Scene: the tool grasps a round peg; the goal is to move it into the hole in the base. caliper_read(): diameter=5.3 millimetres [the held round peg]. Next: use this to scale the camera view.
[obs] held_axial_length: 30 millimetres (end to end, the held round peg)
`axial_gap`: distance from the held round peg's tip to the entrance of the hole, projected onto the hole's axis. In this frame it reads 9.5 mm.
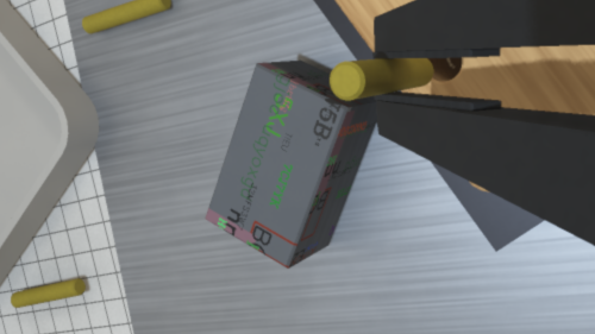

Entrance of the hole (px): (442, 61)
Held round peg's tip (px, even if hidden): (419, 71)
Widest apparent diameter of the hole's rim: 40 px
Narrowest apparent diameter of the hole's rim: 38 px
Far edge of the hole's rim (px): (423, 64)
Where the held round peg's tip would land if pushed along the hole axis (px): (437, 68)
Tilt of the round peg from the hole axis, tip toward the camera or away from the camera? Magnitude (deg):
0 degrees
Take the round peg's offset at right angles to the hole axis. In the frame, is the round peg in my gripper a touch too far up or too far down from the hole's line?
down
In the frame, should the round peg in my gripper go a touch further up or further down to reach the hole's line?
up
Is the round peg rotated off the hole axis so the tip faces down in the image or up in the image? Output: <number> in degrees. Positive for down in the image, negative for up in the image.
0
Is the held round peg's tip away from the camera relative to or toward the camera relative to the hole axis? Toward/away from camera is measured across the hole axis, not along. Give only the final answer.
Away
